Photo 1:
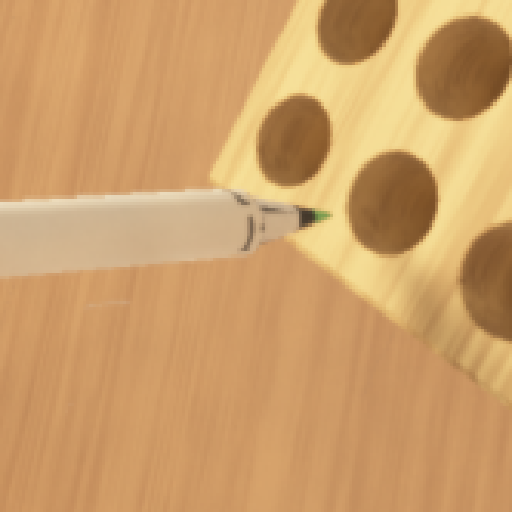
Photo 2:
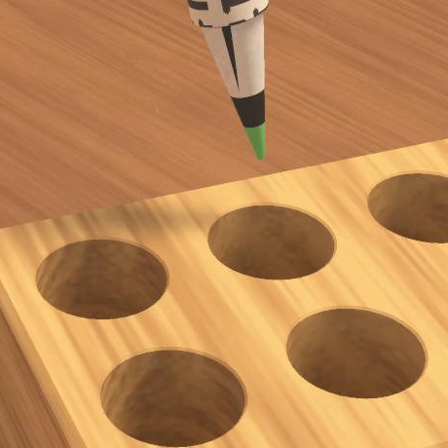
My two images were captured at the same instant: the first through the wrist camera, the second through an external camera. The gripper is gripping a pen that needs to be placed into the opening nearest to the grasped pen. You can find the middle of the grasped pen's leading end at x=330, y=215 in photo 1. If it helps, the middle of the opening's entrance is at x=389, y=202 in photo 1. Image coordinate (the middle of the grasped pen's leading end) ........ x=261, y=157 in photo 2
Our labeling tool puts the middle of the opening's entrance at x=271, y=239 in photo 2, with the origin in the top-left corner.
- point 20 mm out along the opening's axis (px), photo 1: x=299, y=170
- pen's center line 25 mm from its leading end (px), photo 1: x=219, y=223
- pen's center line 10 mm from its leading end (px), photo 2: x=246, y=89
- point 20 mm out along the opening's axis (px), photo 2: x=284, y=113
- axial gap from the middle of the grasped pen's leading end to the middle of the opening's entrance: 10.0 mm
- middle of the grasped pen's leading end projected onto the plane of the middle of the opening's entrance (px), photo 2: x=255, y=218
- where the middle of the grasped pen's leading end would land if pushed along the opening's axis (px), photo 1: x=374, y=230
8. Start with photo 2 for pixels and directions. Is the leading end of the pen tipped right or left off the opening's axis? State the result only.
right
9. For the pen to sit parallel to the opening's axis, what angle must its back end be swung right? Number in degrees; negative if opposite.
16
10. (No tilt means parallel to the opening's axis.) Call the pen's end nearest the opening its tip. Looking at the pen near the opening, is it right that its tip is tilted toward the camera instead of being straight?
Yes
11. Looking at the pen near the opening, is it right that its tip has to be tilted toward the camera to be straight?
No
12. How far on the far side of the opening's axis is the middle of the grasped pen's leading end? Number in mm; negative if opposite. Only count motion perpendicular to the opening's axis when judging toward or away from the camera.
4.7
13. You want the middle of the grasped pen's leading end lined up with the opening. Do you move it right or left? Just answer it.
right
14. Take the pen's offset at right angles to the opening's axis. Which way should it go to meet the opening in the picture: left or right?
Right
